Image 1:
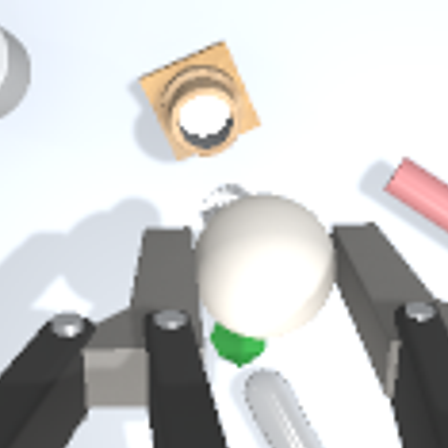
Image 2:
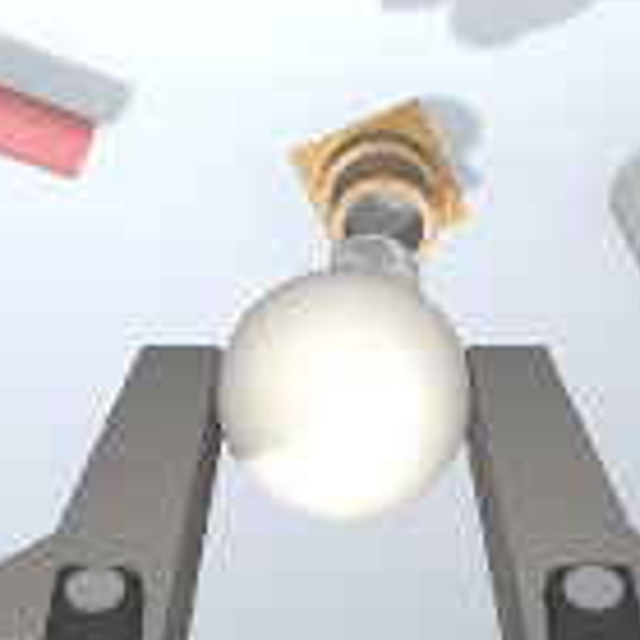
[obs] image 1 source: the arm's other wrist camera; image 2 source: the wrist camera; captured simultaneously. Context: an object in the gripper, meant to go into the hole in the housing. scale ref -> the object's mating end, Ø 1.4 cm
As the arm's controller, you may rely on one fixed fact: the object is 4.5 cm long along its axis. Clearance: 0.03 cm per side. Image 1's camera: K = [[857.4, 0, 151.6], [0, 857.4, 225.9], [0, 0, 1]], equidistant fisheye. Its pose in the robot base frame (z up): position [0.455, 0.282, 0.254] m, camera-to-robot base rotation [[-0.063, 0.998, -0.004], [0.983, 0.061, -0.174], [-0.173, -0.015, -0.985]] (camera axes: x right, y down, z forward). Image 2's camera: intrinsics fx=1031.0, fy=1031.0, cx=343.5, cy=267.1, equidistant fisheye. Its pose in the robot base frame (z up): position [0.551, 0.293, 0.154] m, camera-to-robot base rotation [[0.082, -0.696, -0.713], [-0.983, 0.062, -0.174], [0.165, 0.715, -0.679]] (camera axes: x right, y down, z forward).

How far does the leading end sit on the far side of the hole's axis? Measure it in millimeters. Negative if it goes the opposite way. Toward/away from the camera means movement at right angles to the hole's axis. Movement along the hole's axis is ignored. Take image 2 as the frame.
-10.2
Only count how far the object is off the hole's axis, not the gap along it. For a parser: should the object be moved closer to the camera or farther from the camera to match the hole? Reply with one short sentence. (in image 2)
It should be moved farther from the camera.
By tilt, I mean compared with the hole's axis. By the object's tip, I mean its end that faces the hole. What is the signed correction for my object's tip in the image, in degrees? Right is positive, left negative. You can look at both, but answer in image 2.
-7°
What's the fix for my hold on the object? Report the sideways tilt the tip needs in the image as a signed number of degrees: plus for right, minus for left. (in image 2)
-7°
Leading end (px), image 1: (230, 211)
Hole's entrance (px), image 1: (205, 122)
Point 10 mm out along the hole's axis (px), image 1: (208, 132)
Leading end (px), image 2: (372, 277)
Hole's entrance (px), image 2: (383, 230)
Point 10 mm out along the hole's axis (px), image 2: (385, 252)
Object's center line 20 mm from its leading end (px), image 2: (355, 348)
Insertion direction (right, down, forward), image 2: [0.00, -0.41, 0.91]
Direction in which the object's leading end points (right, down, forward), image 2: [0.13, -0.41, 0.90]
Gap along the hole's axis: 41.9 mm
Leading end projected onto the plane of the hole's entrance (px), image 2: (366, 177)
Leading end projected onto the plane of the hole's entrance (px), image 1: (217, 158)
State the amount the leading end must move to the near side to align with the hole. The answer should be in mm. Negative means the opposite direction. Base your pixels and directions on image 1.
10.4
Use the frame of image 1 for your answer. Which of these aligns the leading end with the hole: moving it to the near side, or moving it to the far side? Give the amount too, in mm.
10.4 mm to the near side
